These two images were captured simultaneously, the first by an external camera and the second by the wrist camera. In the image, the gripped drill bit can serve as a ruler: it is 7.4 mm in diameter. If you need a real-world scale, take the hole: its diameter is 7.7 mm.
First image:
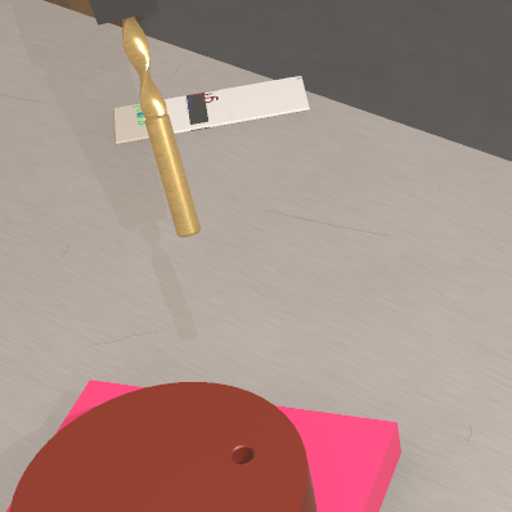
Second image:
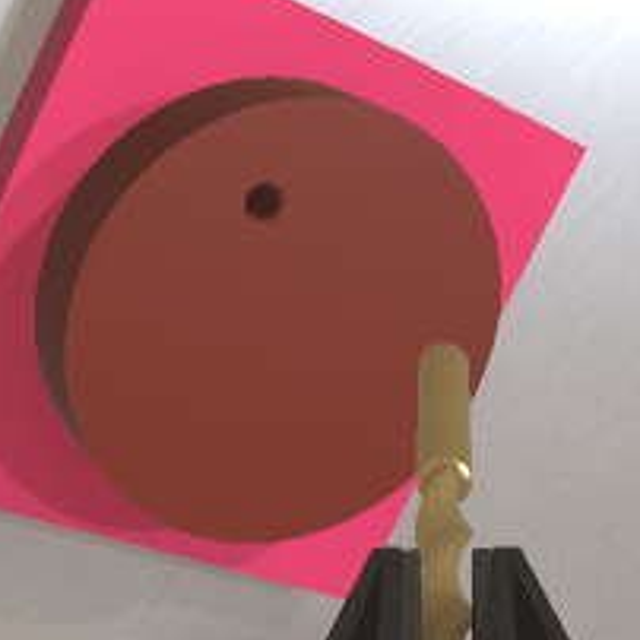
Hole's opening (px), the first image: (242, 454)
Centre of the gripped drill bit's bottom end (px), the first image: (189, 234)
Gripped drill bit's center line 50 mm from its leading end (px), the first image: (144, 75)
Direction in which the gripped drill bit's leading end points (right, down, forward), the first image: [0.22, 0.95, 0.21]
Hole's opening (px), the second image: (264, 203)
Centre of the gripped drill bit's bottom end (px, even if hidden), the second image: (443, 363)
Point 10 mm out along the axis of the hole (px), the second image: (283, 216)
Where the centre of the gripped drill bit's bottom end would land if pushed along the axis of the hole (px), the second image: (222, 209)
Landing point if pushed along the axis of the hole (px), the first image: (239, 436)
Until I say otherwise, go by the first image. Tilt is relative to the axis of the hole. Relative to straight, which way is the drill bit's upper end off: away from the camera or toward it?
Its upper end is off away from the camera.
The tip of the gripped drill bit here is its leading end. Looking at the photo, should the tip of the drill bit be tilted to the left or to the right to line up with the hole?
To the left.
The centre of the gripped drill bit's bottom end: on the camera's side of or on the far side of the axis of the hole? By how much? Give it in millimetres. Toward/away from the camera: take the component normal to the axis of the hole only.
Far side, 8.7 mm
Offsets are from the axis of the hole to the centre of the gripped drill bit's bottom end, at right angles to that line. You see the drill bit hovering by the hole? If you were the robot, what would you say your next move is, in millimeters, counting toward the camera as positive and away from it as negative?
+8.7 mm
